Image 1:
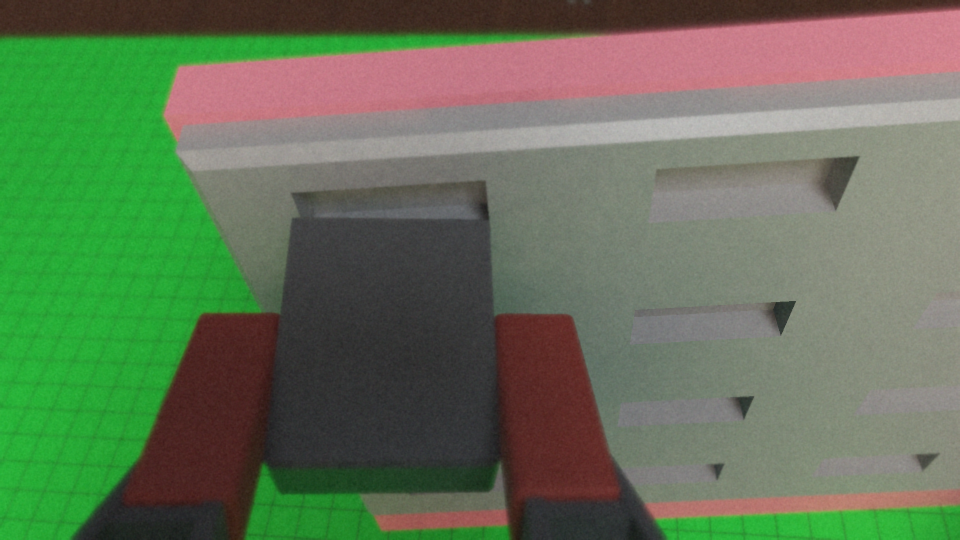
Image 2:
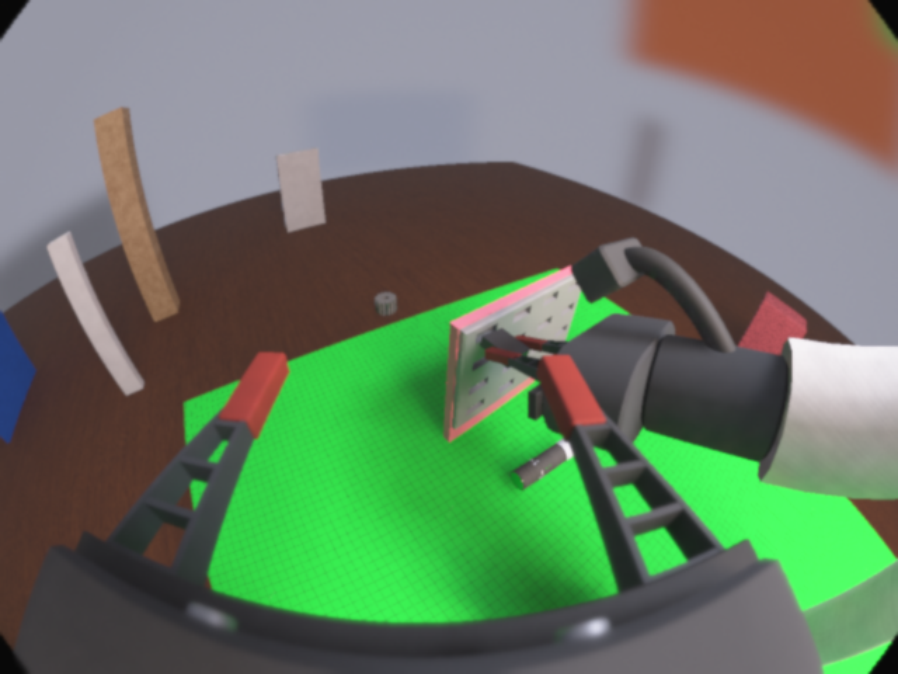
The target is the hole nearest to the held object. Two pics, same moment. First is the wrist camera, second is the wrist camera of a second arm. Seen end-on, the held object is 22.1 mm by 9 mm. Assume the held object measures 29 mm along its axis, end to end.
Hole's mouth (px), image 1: (394, 213)
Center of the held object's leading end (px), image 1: (392, 238)
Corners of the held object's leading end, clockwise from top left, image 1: (297, 217), (484, 219), (479, 257), (306, 255)
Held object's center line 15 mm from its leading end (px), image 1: (388, 353)
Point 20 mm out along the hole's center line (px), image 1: (385, 358)
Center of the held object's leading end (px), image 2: (490, 336)
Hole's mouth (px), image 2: (486, 333)
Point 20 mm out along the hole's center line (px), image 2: (506, 347)
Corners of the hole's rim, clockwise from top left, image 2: (476, 334), (498, 322), (496, 332), (475, 344)
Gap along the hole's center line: 3.9 mm
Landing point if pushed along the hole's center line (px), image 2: (486, 333)
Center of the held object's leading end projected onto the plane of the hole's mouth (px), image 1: (394, 213)
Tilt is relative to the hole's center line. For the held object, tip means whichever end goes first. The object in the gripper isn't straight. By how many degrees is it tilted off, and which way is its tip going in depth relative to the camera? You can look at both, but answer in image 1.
4°, tip toward the camera
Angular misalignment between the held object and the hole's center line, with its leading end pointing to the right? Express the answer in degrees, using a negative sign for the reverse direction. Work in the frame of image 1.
-1
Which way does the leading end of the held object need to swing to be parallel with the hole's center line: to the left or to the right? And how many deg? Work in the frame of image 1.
Right, 1 degree
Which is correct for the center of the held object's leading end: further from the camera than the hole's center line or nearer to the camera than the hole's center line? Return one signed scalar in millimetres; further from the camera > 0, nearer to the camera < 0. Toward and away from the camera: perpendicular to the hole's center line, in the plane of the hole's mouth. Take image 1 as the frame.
0.0
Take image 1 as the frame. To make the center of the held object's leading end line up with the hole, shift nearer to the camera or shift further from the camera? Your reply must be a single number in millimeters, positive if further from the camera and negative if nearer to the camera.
0.0
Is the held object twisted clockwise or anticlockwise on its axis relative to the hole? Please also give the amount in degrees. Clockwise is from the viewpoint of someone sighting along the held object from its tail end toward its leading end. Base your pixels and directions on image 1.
Clockwise, 8 degrees
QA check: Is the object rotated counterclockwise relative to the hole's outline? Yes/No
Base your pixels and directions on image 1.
No
